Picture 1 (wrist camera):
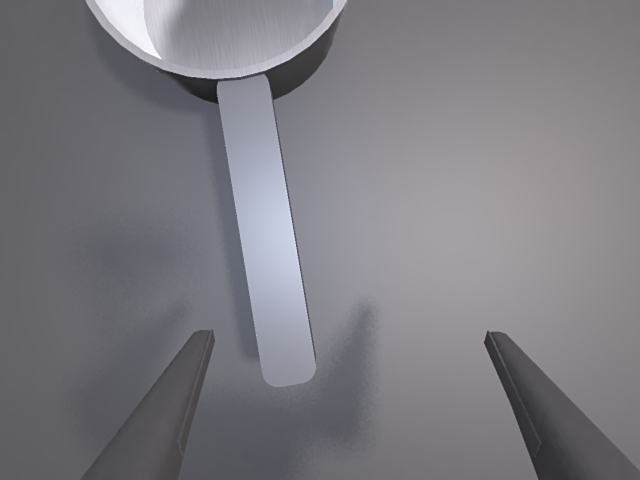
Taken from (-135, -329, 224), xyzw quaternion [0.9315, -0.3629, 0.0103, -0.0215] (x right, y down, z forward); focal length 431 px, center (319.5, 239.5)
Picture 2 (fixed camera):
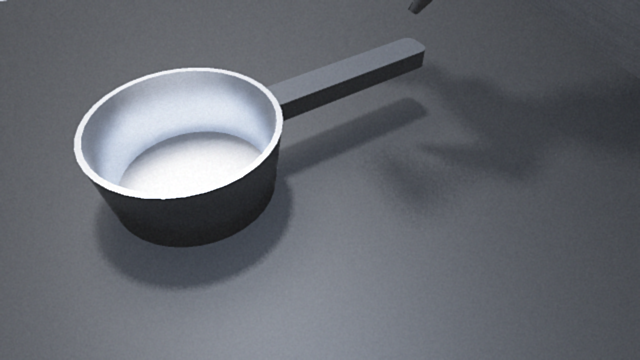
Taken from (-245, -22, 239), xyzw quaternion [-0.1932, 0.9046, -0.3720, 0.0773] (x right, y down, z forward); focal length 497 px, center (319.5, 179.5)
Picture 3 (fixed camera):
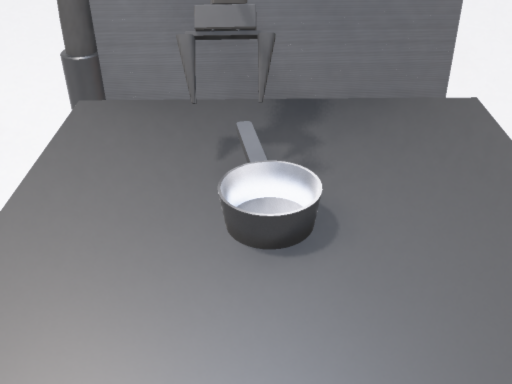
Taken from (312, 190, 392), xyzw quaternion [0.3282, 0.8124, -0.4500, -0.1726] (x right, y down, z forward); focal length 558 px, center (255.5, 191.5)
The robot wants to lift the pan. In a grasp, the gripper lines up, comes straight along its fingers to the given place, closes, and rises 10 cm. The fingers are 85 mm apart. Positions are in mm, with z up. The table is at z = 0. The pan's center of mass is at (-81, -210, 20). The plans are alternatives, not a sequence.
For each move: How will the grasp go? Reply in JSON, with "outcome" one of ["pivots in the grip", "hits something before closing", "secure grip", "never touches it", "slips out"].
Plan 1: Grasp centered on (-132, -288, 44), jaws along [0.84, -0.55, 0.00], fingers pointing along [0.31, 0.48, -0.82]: {"outcome": "pivots in the grip"}
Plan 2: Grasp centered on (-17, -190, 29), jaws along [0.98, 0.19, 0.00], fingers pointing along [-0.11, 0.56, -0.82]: {"outcome": "pivots in the grip"}
